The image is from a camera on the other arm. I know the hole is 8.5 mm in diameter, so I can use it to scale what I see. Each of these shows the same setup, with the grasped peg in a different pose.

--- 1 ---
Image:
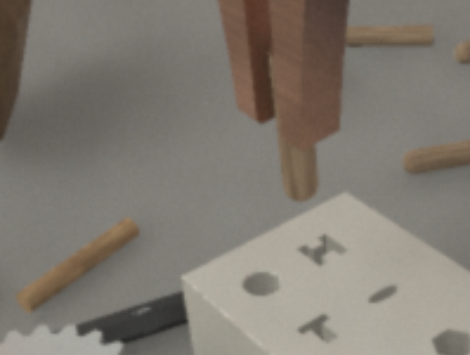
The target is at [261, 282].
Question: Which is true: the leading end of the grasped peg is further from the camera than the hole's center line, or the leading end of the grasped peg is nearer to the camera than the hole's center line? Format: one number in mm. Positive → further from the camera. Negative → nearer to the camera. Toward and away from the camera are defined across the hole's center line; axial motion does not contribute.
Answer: 1.6
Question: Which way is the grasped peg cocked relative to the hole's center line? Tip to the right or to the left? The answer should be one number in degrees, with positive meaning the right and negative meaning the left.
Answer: 1.4
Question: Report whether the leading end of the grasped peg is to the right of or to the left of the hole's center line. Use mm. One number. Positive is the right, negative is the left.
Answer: 10.4
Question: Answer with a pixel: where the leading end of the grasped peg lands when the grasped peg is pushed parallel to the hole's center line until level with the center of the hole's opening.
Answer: [307, 274]
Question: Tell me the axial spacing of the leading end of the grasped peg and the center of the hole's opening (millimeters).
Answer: 21.1

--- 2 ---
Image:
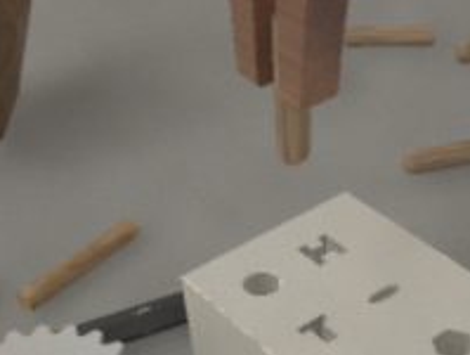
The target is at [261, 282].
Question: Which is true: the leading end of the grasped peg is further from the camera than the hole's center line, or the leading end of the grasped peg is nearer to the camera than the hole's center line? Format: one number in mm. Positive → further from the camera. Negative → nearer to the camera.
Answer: 9.0
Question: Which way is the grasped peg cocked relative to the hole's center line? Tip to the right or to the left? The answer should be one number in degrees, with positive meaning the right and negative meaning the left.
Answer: -2.7
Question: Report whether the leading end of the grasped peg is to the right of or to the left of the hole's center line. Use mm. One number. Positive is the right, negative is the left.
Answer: 9.3
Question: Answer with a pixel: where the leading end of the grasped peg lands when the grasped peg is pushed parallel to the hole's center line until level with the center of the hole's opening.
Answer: [299, 254]
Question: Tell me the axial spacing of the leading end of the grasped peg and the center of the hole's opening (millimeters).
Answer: 25.6

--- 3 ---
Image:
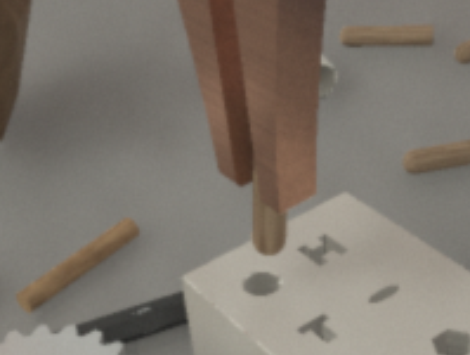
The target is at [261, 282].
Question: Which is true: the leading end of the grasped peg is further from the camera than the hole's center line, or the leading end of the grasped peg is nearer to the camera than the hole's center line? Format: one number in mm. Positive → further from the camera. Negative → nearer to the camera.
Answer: 1.6
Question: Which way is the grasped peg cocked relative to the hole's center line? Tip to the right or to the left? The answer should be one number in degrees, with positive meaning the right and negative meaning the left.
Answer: -5.7
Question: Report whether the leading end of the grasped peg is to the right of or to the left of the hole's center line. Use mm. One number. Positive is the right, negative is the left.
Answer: 2.2
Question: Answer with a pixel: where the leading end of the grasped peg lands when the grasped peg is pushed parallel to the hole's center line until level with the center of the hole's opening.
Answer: [271, 277]
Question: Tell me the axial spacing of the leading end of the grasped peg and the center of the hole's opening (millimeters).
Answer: 7.4

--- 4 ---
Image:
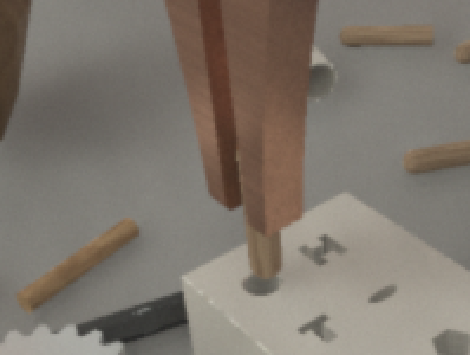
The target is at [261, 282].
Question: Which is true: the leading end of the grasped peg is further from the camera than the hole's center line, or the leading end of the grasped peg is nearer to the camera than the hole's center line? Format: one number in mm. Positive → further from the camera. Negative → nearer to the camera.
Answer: 1.1
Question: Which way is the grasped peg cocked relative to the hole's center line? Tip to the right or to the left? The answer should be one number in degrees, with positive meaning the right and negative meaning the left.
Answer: -0.1
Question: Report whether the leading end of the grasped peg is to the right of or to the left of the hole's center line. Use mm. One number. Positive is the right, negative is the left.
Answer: 1.4
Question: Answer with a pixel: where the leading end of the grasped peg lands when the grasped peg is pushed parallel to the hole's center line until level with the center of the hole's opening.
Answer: [267, 279]
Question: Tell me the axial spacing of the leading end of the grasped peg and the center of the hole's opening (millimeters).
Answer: 1.3

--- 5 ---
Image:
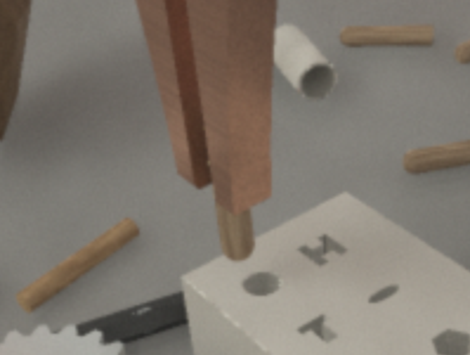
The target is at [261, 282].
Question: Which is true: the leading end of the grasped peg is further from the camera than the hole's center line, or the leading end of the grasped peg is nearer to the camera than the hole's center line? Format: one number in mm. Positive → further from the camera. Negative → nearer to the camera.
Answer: 1.7
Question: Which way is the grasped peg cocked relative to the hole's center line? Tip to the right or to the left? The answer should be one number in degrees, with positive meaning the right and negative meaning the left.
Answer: 0.1
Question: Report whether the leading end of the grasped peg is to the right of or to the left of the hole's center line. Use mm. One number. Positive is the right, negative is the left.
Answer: -4.4
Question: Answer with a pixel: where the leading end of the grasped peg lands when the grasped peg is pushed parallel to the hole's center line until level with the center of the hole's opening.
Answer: [242, 280]
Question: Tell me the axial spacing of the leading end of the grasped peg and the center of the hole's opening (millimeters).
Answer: 6.5

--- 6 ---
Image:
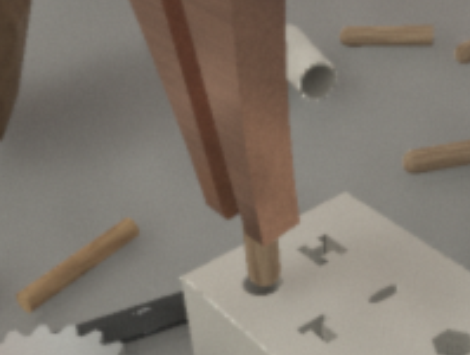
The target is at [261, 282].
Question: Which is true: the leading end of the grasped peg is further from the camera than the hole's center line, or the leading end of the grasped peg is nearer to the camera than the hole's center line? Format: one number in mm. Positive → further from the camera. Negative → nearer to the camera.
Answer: -1.1
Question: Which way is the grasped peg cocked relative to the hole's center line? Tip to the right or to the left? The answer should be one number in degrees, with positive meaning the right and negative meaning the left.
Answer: -0.2
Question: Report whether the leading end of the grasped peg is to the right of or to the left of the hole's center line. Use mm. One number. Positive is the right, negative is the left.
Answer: 0.8
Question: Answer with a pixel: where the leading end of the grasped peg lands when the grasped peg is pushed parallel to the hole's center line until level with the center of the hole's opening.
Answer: [265, 285]
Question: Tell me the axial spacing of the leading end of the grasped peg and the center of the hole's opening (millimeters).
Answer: 1.1

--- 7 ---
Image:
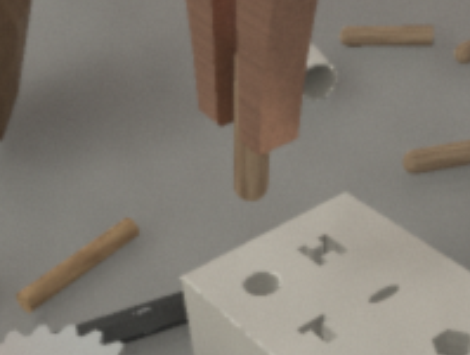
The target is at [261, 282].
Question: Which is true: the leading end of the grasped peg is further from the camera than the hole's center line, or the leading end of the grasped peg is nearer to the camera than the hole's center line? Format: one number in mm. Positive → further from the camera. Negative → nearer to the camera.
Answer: 4.5
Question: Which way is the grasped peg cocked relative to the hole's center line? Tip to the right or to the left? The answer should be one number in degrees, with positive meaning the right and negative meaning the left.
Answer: -5.9
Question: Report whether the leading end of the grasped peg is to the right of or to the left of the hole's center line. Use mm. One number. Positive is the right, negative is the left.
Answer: -0.5
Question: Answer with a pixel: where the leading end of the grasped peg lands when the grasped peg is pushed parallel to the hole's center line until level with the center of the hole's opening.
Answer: [258, 270]
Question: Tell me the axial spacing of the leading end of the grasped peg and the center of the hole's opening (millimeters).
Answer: 20.5

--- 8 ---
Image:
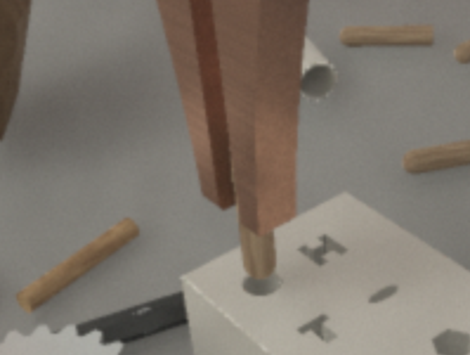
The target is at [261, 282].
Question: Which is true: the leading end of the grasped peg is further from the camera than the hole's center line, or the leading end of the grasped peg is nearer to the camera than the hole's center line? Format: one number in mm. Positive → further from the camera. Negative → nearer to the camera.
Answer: 0.0
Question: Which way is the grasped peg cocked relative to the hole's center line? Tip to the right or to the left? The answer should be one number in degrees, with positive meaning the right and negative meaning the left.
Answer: 0.0
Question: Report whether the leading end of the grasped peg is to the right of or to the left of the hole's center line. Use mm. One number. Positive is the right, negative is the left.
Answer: 0.0
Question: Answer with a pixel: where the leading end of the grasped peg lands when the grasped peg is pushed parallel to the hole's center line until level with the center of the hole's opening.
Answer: [261, 282]
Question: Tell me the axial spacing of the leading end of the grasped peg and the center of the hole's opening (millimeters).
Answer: 2.2
